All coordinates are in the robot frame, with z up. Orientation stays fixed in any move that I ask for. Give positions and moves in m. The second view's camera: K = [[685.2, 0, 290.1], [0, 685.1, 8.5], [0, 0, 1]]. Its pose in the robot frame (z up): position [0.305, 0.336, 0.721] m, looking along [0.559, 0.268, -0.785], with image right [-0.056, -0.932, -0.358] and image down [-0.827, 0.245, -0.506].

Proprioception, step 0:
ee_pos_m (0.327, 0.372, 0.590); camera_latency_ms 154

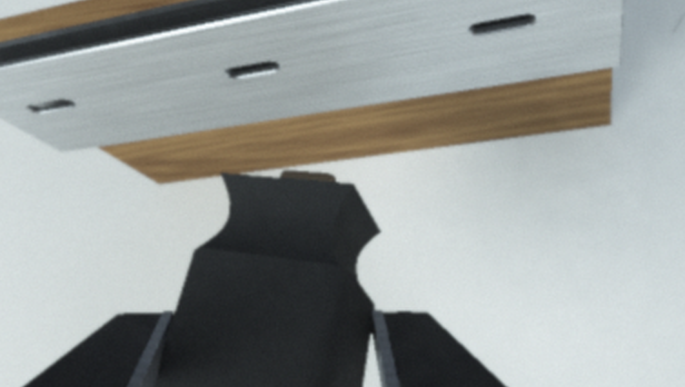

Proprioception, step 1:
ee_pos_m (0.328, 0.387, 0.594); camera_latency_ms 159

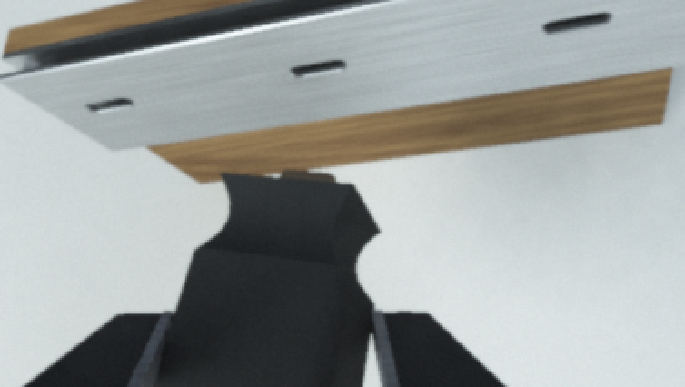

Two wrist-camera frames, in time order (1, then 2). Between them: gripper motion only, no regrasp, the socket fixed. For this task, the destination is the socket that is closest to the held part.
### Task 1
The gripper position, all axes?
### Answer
(0.328, 0.387, 0.594)
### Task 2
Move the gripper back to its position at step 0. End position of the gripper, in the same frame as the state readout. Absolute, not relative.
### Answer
(0.327, 0.372, 0.590)
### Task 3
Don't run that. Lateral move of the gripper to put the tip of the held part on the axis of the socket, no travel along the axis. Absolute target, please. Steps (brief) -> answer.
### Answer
Now at (0.328, 0.387, 0.594)
Move by (0.000, 0.000, -0.008)
x: 0.328 + 0.000 = 0.328
y: 0.387 + 0.000 = 0.387
z: 0.594 - 0.008 = 0.586
Final answer: (0.328, 0.387, 0.586)
